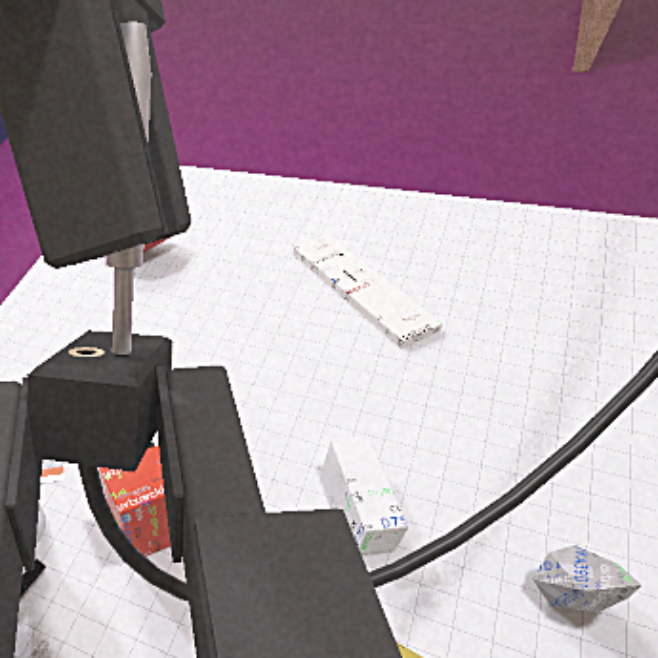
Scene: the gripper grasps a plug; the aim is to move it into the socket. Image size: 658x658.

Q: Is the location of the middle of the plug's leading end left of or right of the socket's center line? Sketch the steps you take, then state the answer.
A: Tip at [121, 354], socket at [86, 352]
Gap along the axis ≈ 0.2 mm
Pushed straight in, it lands at [121, 355]
Its miss has a component of 34.9 px right
Scale that way ≈ 4.73 px/mm
Offset = 34.9 / 4.73 = 7.4 mm
Answer: Right
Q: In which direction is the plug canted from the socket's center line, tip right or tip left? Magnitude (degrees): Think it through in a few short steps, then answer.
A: Tip at [121, 354]
50 mm back along its center line: [130, 73]
If it were straight, that would be at [131, 73]
The difference has a component of 0.8 px left
At about 5.75 px/mm, that's 0.8 / 5.75 = 0.1 mm
Its back end leans asin(0.1 / 50) = 0° that way
Answer: 0°
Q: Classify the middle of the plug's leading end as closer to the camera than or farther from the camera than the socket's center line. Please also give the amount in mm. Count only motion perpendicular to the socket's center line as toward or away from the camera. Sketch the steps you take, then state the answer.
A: Tip at [121, 354], socket at [86, 352]
Gap along the axis ≈ 0.2 mm
Pushed straight in, it lands at [121, 355]
Its miss has a component of 2.7 px closer to the camera
Scale that way ≈ 1.23 px/mm
Offset = 2.7 / 1.23 = 2.2 mm
Answer: 2.2 mm closer
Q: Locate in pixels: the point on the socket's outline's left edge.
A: [76, 352]
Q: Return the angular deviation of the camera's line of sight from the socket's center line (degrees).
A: 75
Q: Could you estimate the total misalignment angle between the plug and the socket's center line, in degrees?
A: 0
